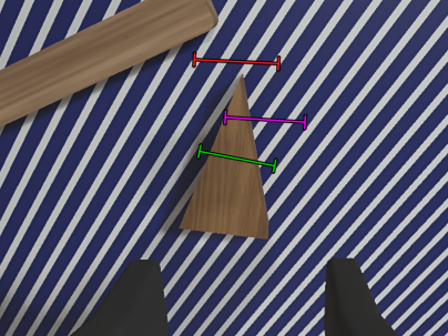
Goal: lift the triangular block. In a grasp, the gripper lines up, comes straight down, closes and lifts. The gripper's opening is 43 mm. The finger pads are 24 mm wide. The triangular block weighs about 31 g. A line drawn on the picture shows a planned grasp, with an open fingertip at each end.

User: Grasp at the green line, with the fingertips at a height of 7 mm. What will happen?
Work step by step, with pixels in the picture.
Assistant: Open fingertips: [199, 151] and [274, 165]
Way in: clear.
The fingers overlap it by 16 mm from their tips.
Width at the pads: 32 mm
Once gripped, the pads press on it about 15° from head-on.
Weight: about 31 g
Center of mass: [230, 179], 11 mm horizontally from the middle of where it's gripped
The pads can hold that.
Answer: It's held firmly, and lifts cleanly.
